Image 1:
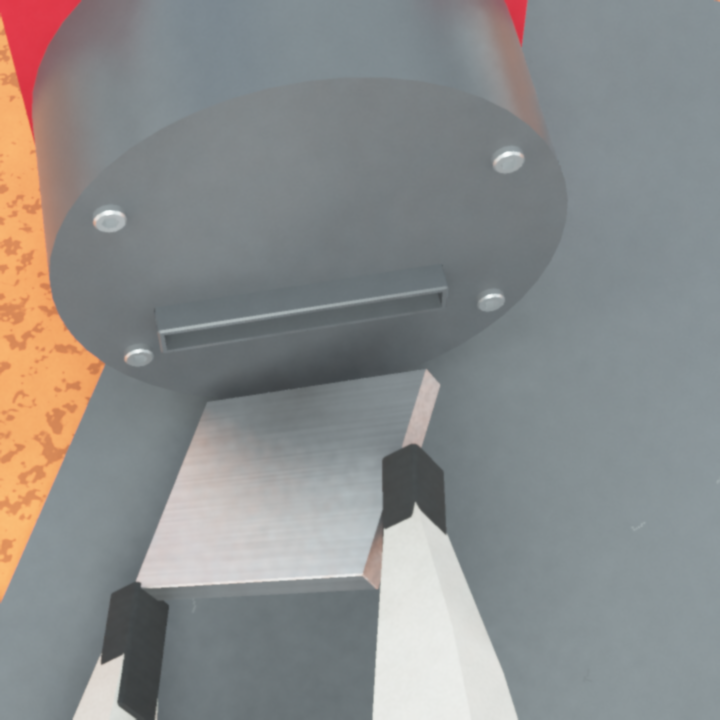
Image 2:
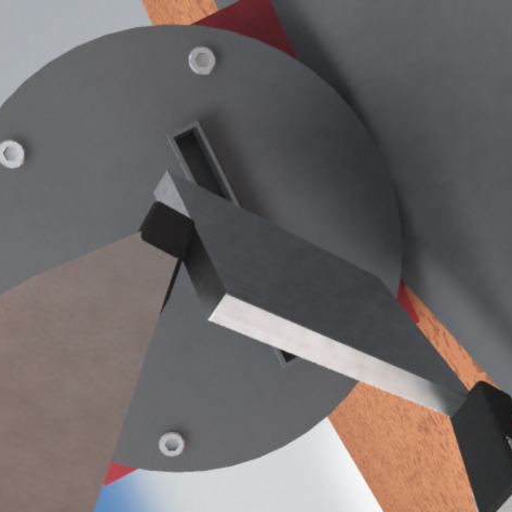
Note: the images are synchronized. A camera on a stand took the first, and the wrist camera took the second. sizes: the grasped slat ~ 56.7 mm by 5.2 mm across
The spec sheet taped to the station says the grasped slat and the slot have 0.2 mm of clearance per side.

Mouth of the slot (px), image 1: (305, 321)
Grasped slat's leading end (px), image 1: (318, 393)
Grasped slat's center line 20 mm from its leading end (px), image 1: (289, 475)
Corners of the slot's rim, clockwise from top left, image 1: (164, 335), (442, 291), (441, 307), (167, 350)
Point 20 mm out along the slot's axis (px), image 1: (322, 404)
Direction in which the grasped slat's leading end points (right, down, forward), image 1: [0.27, -0.80, 0.54]
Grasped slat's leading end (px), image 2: (275, 238)
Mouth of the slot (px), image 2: (242, 248)
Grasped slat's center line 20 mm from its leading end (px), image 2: (307, 286)
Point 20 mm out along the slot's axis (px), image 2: (252, 255)
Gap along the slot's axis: 13.5 mm
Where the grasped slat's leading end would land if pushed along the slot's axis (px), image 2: (267, 234)
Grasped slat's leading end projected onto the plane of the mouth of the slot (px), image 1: (307, 338)
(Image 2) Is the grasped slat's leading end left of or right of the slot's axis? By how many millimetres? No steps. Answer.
5.6 mm right
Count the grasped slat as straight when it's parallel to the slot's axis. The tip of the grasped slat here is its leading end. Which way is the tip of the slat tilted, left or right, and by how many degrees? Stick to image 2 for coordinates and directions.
Left, 10 degrees
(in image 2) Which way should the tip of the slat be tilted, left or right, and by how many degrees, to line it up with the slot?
Right, 10 degrees
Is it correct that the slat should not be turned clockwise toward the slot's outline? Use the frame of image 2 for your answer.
No
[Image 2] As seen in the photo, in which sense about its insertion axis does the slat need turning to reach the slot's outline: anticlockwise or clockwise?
clockwise
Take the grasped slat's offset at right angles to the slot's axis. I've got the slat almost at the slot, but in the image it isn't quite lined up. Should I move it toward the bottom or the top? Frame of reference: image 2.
bottom
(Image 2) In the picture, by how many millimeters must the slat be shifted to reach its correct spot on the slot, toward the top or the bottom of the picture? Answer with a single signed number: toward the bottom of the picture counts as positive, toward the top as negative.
+3.1 mm
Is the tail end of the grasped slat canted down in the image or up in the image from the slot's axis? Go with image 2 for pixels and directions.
Down
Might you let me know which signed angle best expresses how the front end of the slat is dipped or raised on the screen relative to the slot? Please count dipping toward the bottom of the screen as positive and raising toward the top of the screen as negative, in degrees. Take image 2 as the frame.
-24°
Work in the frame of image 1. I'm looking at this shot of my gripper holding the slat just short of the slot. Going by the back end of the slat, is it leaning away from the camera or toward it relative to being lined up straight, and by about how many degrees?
Toward the camera, 4°
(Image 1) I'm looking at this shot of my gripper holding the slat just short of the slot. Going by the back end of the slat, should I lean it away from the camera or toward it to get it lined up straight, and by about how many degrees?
Away from the camera, 4°
